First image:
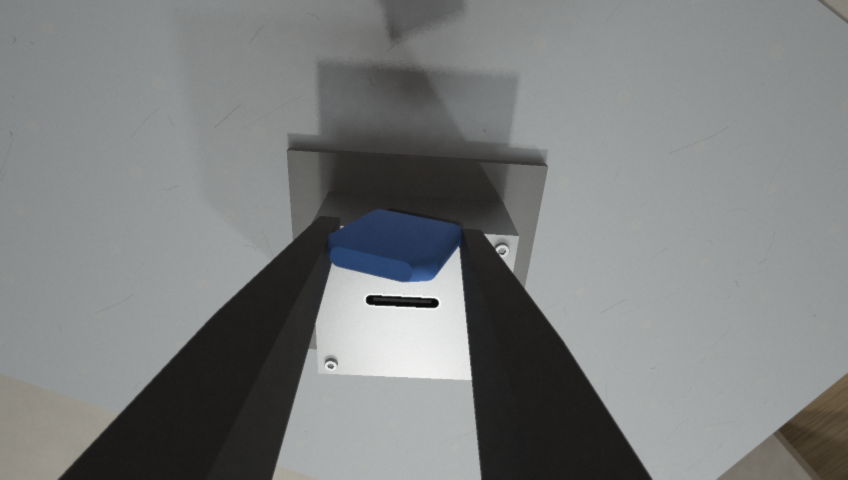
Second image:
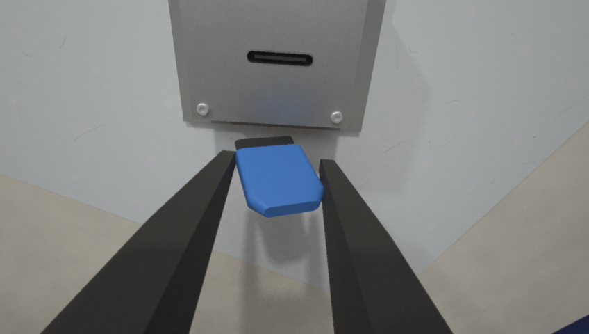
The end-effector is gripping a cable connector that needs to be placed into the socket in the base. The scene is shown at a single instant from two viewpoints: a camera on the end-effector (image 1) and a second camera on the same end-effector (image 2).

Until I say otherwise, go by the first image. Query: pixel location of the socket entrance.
(402, 301)

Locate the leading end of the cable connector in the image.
(424, 220)

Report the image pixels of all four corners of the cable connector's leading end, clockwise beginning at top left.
(387, 207), (464, 222), (462, 234), (386, 219)

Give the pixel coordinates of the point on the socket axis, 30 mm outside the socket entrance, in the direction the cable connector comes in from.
(399, 355)

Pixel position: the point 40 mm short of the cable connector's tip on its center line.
(376, 259)

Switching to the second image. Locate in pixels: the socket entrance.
(280, 58)

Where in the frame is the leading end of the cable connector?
(263, 141)

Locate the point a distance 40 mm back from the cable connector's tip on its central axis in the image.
(289, 201)

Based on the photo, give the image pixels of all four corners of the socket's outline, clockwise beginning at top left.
(247, 50), (312, 54), (311, 66), (247, 62)

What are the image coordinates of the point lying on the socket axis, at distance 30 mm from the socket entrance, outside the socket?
(276, 78)

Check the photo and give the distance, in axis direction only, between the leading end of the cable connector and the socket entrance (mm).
6 mm

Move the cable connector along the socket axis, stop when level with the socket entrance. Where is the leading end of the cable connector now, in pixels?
(264, 135)

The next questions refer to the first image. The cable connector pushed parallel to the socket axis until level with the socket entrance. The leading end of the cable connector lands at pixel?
(424, 213)

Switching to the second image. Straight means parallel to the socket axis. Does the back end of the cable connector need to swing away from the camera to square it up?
No

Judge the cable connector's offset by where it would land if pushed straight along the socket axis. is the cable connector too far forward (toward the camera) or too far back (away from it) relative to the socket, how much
too far back, 36 mm

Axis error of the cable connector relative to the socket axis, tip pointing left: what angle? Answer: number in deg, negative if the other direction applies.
19.0

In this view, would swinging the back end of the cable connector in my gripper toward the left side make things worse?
No

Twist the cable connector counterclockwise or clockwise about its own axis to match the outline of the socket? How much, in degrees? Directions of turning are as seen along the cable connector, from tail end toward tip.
Counterclockwise, 2.0 degrees
